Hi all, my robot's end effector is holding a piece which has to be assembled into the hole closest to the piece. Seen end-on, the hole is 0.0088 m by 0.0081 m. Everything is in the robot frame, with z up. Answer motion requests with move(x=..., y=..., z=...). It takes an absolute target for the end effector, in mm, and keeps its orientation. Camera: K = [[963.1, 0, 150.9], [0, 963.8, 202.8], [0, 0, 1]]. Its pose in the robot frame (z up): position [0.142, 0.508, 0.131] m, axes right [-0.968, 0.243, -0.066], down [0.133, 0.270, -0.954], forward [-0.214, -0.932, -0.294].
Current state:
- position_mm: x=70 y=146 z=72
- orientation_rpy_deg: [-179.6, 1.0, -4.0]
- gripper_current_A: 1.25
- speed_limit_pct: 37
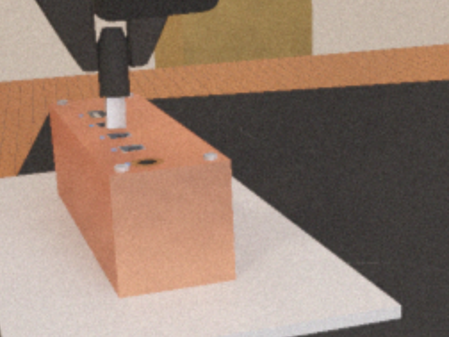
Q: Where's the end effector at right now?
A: x=70 y=146 z=72
